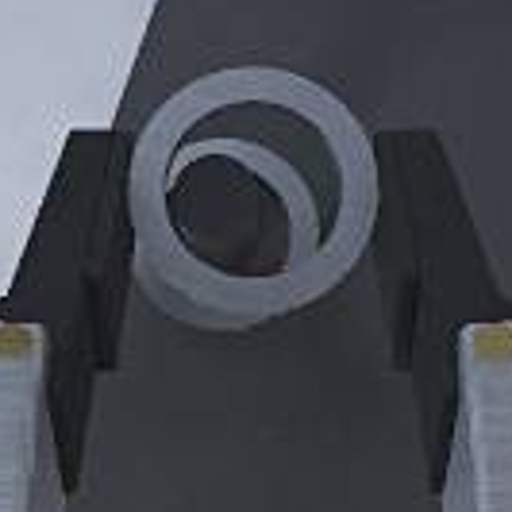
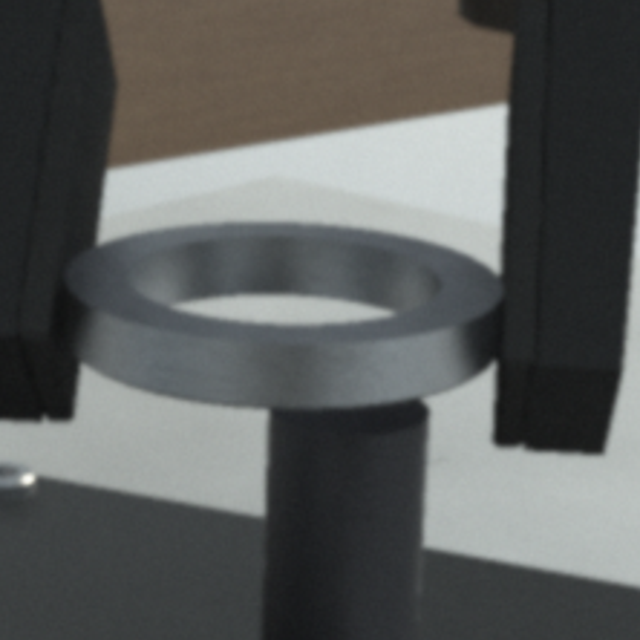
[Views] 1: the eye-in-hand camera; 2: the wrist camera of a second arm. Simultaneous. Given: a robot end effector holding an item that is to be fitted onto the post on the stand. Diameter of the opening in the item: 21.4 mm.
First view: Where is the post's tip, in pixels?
[215, 197]

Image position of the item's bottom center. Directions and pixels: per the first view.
[253, 194]

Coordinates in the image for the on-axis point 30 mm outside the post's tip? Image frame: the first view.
[205, 144]

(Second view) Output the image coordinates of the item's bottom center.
[282, 339]

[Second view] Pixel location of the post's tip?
[349, 407]

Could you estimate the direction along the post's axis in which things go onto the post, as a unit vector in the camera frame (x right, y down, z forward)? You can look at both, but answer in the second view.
[-0.04, 0.94, 0.33]

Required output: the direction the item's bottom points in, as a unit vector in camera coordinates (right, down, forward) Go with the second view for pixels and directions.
[-0.04, 0.94, 0.33]

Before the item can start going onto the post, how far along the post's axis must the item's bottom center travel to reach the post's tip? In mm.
4.5 mm

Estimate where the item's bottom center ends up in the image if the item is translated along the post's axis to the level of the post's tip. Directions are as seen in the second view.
[280, 401]

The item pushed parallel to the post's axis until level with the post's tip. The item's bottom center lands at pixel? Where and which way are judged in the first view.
[253, 200]

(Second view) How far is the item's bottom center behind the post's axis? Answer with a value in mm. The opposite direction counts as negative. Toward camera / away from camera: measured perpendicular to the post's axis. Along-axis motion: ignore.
0.7

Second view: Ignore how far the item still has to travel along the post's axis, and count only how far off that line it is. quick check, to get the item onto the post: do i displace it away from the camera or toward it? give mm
toward the camera, 0.7 mm

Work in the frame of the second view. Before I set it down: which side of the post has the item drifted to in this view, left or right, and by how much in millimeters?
Left, 4.7 millimeters

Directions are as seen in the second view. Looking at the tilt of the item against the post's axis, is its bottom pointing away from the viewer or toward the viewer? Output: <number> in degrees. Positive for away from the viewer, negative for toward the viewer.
0.1
